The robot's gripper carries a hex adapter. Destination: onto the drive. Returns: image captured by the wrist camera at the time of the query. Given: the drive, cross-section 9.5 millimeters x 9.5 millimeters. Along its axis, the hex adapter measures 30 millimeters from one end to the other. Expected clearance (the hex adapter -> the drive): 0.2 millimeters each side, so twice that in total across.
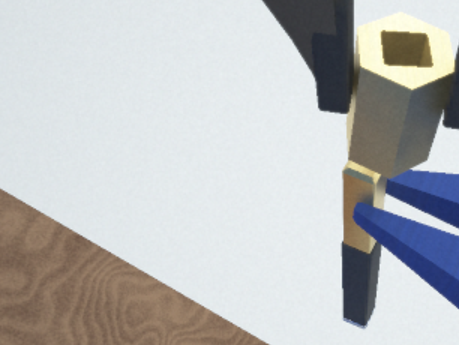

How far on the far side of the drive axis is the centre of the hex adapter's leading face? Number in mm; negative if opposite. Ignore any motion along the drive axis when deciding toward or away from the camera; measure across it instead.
-2
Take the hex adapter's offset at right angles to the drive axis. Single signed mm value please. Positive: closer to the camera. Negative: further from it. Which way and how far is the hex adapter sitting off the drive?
2
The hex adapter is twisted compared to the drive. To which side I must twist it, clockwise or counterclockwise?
Clockwise
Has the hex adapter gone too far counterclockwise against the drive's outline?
Yes
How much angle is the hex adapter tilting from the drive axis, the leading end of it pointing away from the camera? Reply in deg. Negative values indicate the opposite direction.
-2.5
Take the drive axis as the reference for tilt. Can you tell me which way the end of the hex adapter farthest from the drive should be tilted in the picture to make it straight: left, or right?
Left
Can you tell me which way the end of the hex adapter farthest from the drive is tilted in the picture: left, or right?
Right
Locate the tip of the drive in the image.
x=366, y=162
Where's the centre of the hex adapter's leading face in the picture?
x=386, y=142
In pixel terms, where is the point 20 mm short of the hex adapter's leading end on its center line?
x=398, y=84
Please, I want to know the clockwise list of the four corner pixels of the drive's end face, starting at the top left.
x=358, y=145, x=386, y=156, x=373, y=179, x=345, y=167
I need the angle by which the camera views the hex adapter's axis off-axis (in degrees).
38.8°
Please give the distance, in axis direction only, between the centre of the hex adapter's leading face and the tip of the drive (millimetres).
12 mm
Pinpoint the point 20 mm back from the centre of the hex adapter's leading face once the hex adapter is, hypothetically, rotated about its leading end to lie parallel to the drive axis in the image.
x=391, y=87
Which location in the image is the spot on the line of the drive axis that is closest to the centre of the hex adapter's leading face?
x=367, y=134
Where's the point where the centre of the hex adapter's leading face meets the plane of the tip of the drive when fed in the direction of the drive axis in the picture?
x=383, y=170
